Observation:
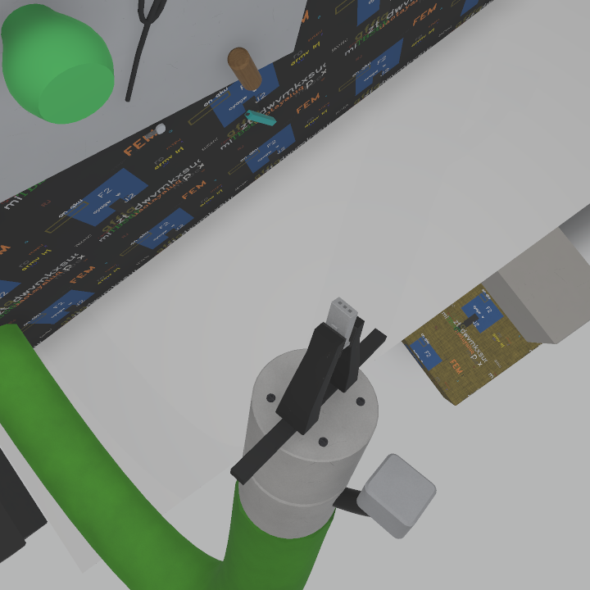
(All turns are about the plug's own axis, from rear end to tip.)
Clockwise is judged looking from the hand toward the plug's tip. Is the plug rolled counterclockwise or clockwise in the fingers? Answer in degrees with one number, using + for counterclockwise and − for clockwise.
5
